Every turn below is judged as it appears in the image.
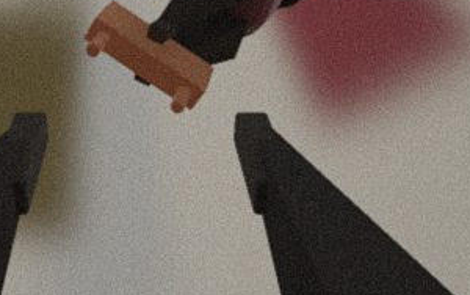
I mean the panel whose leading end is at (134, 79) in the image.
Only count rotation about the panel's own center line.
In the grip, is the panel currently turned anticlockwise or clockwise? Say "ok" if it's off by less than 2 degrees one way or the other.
Clockwise

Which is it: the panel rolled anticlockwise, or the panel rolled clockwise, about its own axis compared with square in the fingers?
Clockwise
